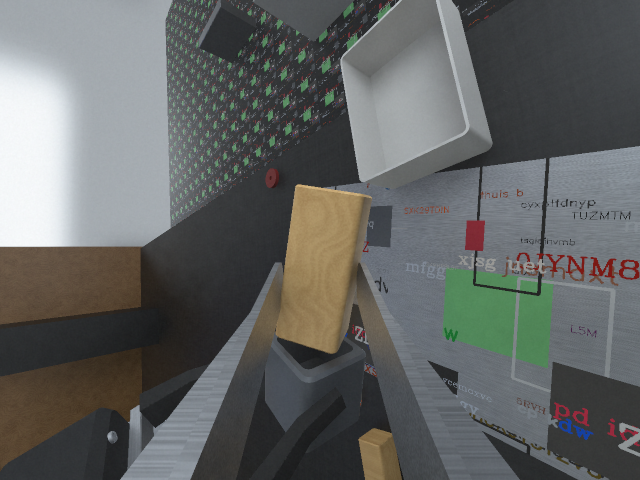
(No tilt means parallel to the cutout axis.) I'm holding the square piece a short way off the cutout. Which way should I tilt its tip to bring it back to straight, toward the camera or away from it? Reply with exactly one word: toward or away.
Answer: away
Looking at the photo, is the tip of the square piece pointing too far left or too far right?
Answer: It's pointing too far left.
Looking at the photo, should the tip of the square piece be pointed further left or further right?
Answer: It should be pointed further right.
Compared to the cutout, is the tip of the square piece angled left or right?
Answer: Left.
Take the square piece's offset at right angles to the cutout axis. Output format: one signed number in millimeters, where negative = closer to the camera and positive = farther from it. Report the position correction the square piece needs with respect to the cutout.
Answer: 6
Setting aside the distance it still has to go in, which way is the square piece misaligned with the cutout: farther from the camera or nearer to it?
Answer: Nearer
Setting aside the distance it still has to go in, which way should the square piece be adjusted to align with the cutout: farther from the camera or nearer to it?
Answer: Farther
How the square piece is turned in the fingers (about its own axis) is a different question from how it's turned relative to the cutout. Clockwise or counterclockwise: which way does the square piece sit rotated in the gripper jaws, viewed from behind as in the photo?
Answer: Clockwise
